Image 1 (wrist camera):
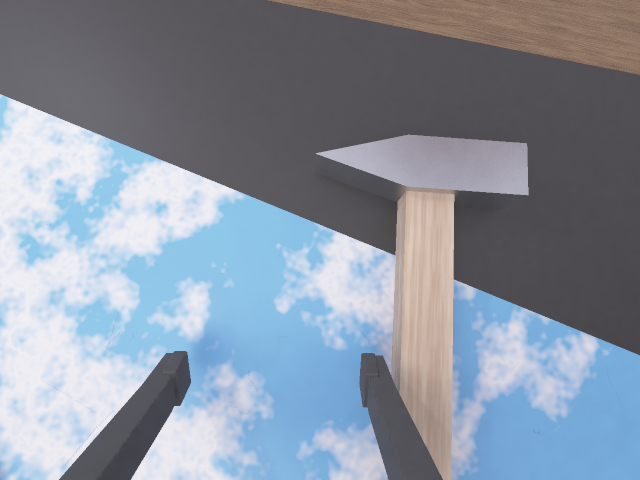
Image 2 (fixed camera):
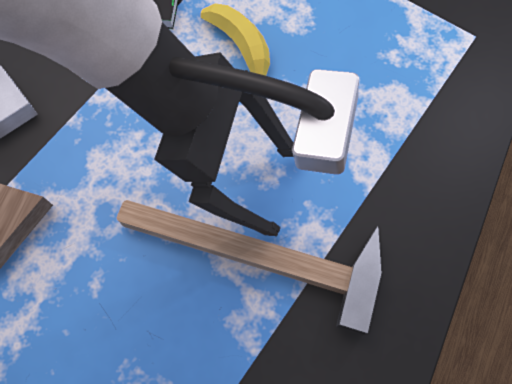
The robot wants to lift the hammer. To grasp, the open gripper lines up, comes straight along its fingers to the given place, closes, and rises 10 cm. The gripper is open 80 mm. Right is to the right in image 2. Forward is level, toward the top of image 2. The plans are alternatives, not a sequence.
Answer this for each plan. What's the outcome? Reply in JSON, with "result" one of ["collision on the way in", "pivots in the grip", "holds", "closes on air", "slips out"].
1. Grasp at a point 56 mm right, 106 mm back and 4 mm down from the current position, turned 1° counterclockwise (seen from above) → {"result": "holds"}
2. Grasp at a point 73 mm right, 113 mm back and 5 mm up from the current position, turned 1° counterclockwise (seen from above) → {"result": "collision on the way in"}
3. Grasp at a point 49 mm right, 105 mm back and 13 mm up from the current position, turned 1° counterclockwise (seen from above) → {"result": "closes on air"}
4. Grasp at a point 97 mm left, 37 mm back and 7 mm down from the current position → {"result": "pivots in the grip"}
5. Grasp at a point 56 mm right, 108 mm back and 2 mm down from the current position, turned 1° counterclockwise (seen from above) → {"result": "holds"}
